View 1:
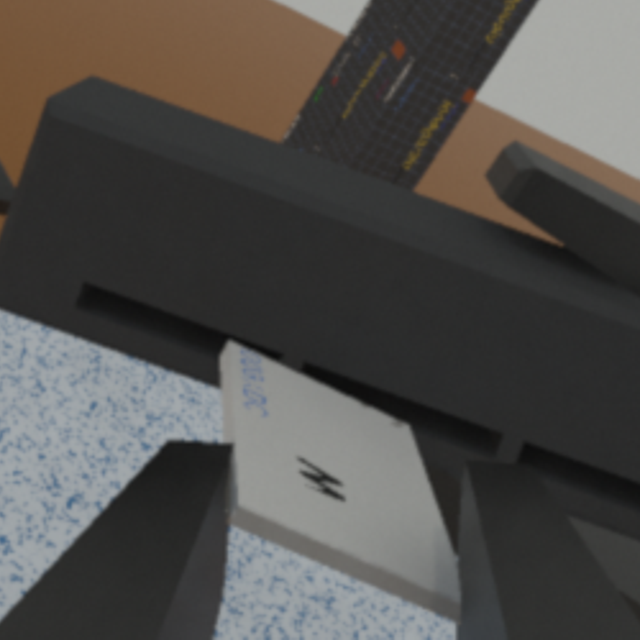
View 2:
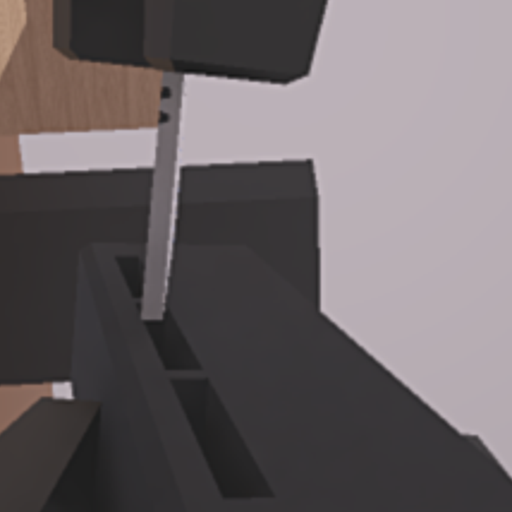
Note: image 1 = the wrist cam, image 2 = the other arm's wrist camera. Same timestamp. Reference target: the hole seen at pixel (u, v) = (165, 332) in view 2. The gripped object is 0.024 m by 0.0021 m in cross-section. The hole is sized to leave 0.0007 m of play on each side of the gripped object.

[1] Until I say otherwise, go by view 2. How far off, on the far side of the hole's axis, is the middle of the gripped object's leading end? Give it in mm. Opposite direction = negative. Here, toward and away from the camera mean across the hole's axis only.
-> 10.3
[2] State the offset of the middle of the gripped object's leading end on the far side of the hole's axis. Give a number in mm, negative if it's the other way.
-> 10.3
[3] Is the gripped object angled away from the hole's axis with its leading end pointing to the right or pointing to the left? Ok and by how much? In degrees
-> left, 1°
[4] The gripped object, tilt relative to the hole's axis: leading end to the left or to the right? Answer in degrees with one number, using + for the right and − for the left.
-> -1
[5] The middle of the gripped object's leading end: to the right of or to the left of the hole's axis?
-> left
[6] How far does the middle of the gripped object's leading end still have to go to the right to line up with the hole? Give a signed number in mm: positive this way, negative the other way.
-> 1.1
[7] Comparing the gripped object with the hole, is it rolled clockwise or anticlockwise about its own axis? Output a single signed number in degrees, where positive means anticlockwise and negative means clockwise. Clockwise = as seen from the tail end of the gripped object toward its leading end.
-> -10
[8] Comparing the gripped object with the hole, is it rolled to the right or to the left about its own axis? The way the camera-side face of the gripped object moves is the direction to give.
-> left
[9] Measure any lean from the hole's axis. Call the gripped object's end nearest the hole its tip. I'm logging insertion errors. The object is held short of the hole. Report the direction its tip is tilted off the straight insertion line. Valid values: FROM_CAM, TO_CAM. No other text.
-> FROM_CAM
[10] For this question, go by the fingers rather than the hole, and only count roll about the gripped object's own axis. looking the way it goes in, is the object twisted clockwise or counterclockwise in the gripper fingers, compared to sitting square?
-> clockwise
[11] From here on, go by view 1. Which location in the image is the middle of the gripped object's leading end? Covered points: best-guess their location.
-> (316, 391)
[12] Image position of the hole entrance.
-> (399, 410)
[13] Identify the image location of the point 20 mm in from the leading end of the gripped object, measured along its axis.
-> (336, 489)
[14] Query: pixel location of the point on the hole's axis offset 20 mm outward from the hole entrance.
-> (398, 497)
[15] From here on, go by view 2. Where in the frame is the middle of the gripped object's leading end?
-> (158, 274)
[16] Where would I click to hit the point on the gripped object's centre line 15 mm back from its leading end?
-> (170, 143)
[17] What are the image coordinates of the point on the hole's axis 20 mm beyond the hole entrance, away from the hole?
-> (178, 134)
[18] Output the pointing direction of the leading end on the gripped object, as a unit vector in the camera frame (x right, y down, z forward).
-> [-0.10, 0.98, 0.14]
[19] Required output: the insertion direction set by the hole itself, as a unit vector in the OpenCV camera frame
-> [-0.06, 1.00, -0.05]
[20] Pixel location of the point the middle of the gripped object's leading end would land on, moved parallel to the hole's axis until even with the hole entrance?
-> (156, 308)
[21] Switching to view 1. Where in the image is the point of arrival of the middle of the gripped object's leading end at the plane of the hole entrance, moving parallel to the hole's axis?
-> (318, 377)
